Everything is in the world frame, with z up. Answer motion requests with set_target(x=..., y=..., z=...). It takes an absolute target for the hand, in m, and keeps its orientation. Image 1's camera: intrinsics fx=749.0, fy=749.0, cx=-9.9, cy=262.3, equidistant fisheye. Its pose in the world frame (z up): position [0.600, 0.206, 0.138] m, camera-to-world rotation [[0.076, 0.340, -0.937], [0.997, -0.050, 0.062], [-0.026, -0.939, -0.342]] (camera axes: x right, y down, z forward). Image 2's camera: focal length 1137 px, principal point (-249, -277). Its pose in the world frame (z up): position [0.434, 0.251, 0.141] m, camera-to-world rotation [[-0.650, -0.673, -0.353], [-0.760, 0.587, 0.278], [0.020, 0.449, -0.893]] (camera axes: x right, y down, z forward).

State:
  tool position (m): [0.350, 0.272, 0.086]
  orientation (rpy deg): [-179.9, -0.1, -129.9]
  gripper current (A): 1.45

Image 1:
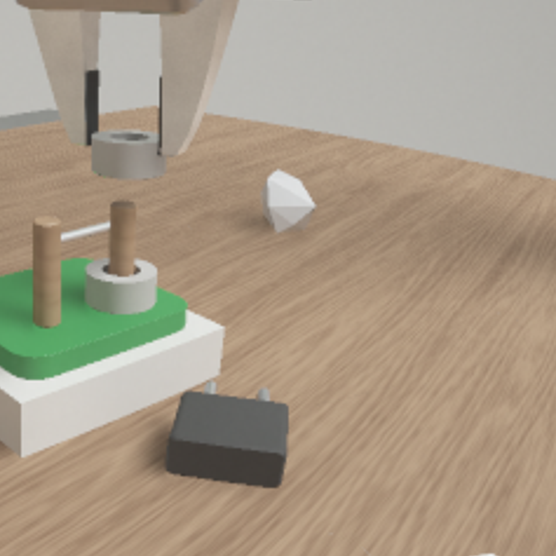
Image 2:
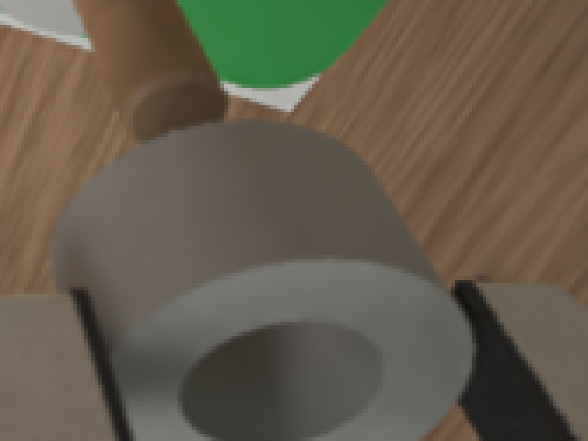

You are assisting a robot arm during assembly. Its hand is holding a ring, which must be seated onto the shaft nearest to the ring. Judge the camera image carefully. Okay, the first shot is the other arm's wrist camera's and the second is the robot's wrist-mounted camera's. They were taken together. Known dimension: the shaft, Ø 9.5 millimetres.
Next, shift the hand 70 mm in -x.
set_target(x=0.280, y=0.272, z=0.086)
